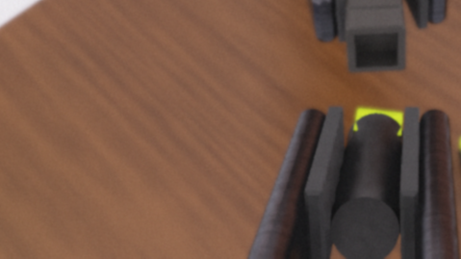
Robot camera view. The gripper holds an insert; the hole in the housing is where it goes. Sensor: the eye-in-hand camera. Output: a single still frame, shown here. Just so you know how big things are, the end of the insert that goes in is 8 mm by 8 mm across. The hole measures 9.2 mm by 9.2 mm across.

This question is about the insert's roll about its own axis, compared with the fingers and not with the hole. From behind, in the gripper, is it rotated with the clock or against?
with
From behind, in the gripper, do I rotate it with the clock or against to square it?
against
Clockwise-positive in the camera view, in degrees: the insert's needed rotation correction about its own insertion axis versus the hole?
-7°
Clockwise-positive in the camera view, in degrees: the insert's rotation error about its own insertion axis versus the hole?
7°
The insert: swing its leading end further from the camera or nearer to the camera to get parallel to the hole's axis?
nearer
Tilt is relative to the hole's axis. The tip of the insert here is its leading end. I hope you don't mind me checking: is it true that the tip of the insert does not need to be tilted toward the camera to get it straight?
No
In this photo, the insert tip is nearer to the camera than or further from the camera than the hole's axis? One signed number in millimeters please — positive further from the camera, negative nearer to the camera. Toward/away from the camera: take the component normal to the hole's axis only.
-2.2
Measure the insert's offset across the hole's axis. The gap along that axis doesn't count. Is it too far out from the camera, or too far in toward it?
Too far in toward the camera, 2.2 mm.
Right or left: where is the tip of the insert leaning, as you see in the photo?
right
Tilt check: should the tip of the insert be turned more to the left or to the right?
left
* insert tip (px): [378, 129]
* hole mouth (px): [376, 50]
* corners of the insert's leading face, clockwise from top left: [359, 108], [401, 112], [396, 149], [355, 145]
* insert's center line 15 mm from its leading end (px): [372, 175]
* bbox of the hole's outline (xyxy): [353, 32, 398, 67]
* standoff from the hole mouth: 25.0 mm
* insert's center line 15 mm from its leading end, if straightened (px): [381, 196]
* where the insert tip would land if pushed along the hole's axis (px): [374, 42]
